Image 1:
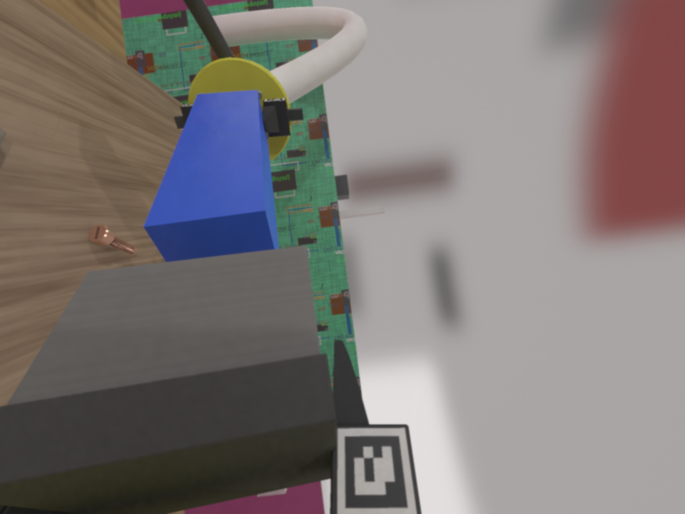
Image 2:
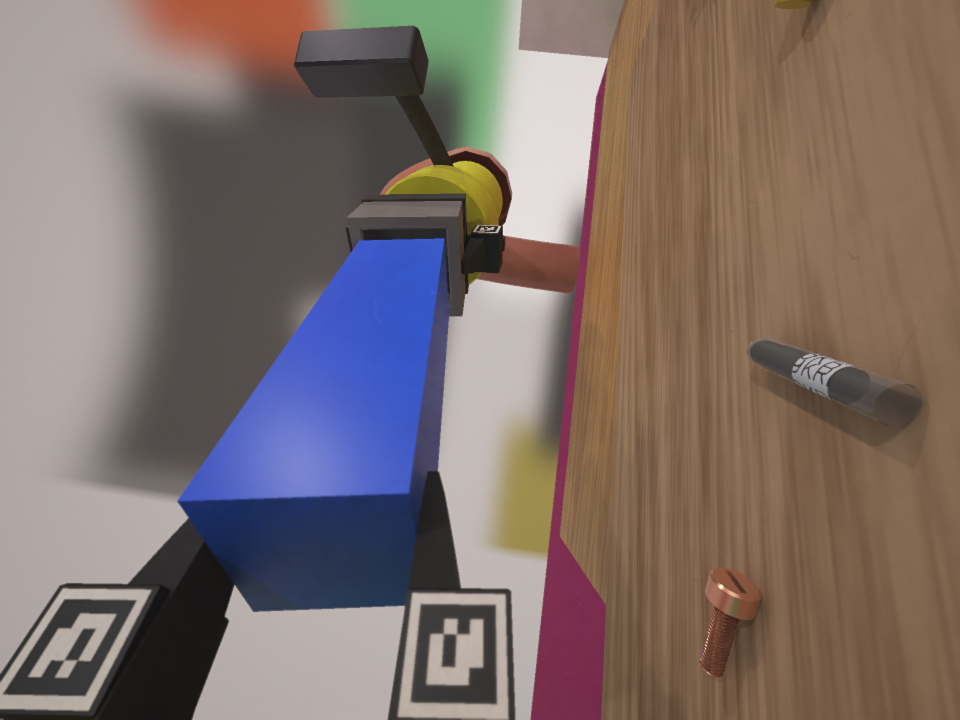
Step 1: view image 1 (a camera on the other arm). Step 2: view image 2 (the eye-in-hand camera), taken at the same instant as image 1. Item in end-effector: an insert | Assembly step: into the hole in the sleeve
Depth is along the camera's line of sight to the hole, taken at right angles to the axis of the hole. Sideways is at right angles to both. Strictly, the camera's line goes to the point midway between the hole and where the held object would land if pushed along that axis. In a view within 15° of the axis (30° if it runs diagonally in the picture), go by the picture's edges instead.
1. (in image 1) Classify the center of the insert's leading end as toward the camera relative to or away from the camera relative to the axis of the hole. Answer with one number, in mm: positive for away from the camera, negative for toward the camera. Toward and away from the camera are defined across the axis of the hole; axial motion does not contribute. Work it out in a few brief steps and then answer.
Image 1: tip at [223, 258], hole at [231, 316]
Image 2: tip at [406, 279], hole at [408, 270]
Let g be the gap along the axis, d the offset away from image 1's camera, and s the offset to the right in image 1
s ≈ -5.4 mm
In image 1 it looks 21.6 mm out along the axis: 0.83 g - 0.56 d - 0.02 s = 21.6
In image 2 it looks 4.3 mm out along the axis: 0.41 g + 0.59 d + 0.69 s = 4.3
Solving: g = 23.9 mm, d = -3.0 mm
Final answer: -3.0
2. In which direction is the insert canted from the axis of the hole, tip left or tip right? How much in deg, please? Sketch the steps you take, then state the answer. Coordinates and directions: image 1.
Tip at [223, 258]
50 mm back along its center line: [229, 189]
If it were straight, that would be at [235, 189]
The difference has a component of 5.6 px left
At about 2.13 px/mm, that's 5.6 / 2.13 = 2.6 mm
Its rear end leans asin(2.6 / 50) = 3° that way, so its tip points right
Final answer: Right, 3°
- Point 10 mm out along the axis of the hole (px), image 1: [234, 293]
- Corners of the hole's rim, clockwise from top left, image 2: [361, 230], [445, 229], [450, 306], [375, 306]
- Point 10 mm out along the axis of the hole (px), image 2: [405, 277]
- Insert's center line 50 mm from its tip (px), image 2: [391, 329]
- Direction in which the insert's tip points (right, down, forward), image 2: [-0.03, -0.56, 0.83]
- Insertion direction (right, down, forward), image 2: [0.02, -0.56, 0.83]
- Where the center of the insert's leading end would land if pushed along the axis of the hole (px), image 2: [414, 261]
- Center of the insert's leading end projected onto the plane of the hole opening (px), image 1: [214, 309]
